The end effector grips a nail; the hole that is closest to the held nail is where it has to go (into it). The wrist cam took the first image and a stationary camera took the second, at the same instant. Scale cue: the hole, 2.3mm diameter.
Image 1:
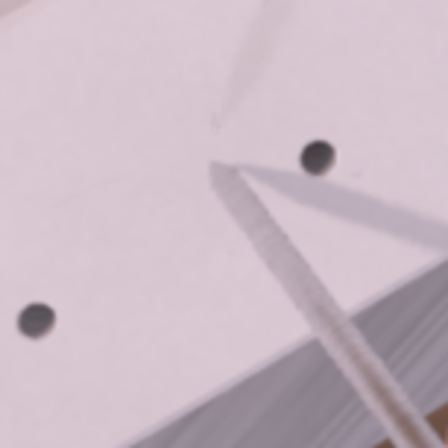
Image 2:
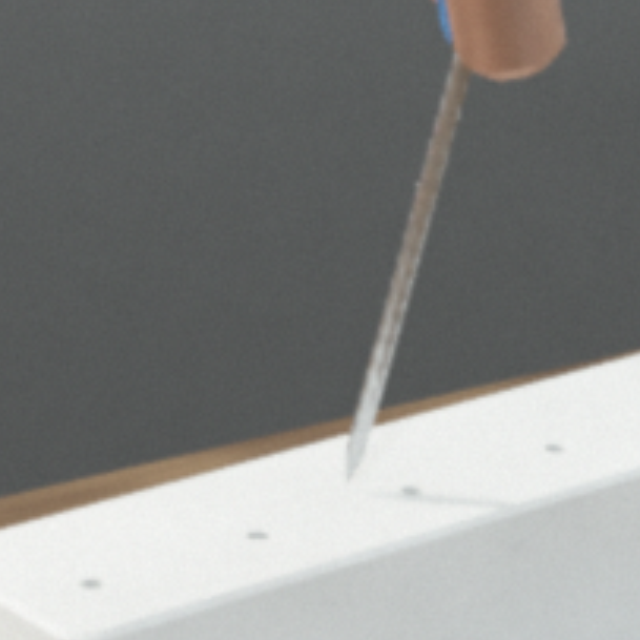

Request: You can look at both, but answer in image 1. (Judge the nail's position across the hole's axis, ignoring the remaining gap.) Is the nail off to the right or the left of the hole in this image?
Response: The left

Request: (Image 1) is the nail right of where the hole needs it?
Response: no

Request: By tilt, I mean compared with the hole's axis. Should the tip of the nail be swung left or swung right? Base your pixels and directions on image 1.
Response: It should be swung right.

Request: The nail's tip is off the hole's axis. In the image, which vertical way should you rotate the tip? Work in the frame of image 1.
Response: Down

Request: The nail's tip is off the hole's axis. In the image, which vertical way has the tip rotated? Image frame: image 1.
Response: Up

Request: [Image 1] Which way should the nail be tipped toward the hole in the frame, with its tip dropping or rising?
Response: dropping
